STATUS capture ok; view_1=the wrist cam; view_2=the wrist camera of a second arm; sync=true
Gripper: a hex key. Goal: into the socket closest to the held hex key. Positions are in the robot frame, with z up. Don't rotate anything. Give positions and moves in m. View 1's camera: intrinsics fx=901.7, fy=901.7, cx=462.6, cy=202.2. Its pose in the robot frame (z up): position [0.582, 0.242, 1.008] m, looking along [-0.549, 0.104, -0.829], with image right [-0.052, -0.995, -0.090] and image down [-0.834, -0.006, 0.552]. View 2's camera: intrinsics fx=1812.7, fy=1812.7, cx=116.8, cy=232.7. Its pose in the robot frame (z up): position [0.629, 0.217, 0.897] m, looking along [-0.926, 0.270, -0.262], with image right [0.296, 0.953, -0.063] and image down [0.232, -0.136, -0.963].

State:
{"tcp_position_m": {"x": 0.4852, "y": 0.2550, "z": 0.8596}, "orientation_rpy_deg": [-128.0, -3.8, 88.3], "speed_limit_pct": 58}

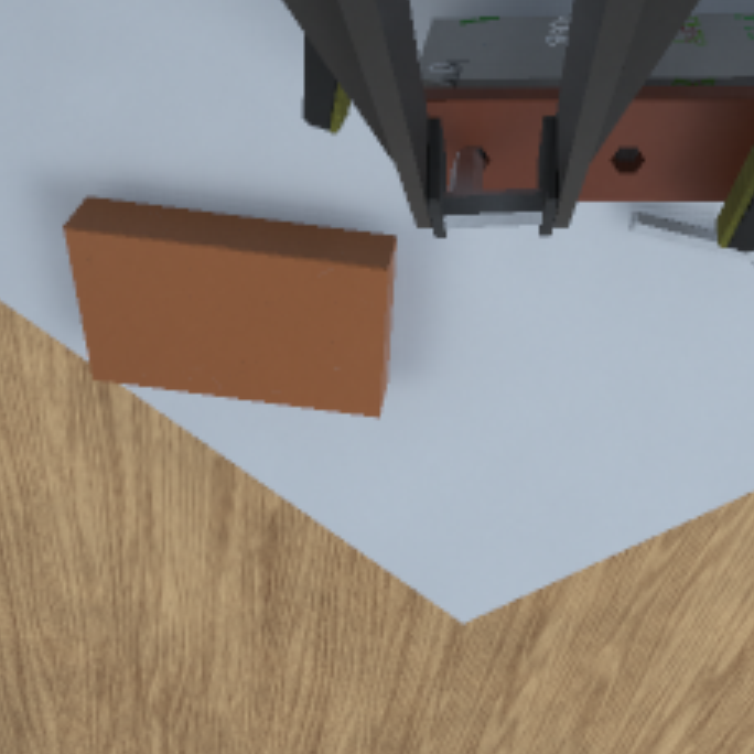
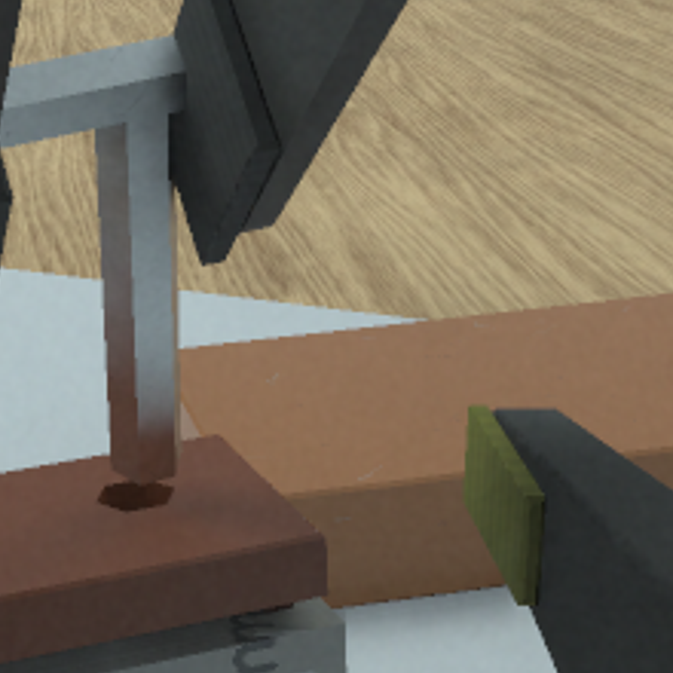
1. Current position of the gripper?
{"x": 0.4852, "y": 0.2550, "z": 0.8596}
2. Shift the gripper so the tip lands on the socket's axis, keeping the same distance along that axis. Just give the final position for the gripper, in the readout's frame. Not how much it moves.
{"x": 0.4835, "y": 0.2542, "z": 0.8596}
